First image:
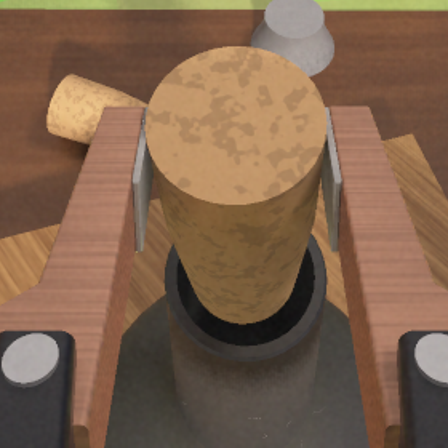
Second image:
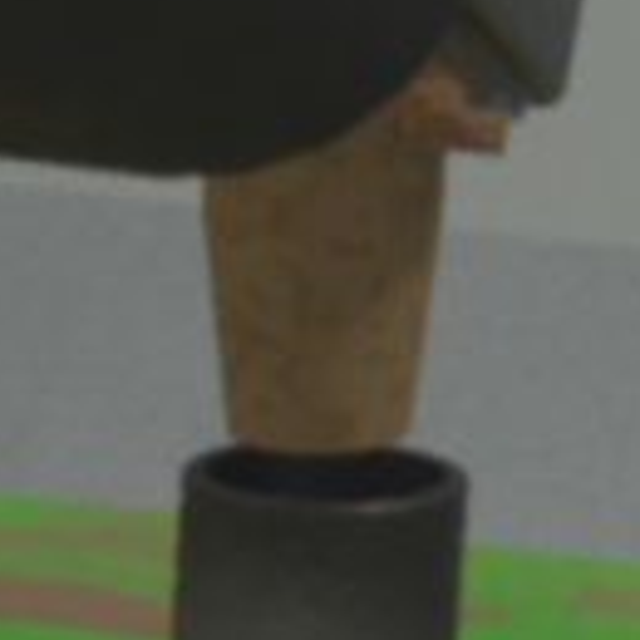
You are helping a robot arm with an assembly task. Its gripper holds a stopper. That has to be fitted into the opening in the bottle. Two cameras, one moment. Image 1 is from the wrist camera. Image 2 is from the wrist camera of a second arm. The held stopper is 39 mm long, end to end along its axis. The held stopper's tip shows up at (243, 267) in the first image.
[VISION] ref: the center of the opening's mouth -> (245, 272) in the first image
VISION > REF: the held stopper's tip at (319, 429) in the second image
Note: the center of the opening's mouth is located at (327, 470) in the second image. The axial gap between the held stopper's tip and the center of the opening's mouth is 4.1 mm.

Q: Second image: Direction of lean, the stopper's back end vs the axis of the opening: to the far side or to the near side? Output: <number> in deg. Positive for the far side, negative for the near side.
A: -1
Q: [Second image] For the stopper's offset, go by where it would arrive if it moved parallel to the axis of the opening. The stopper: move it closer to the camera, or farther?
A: Farther
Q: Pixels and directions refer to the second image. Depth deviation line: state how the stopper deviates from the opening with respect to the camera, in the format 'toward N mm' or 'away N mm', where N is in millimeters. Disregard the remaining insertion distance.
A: toward 1 mm
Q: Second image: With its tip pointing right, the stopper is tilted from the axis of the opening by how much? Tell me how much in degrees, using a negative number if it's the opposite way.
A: +3
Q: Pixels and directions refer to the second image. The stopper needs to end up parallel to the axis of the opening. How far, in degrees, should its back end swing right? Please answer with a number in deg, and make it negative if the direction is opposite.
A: +3
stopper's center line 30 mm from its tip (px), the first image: (237, 159)
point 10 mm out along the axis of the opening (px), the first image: (246, 238)
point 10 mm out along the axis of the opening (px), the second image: (334, 362)
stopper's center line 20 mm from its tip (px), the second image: (323, 210)
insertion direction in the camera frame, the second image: [-0.09, 0.99, 0.10]
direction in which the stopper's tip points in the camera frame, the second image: [-0.05, 0.99, 0.13]
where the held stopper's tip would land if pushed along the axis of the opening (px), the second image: (316, 473)
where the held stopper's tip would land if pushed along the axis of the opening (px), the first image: (243, 280)
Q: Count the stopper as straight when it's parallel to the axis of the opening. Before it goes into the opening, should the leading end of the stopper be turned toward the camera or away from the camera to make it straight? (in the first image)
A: toward
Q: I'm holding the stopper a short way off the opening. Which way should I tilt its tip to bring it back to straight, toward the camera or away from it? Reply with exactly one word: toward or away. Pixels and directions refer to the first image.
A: toward
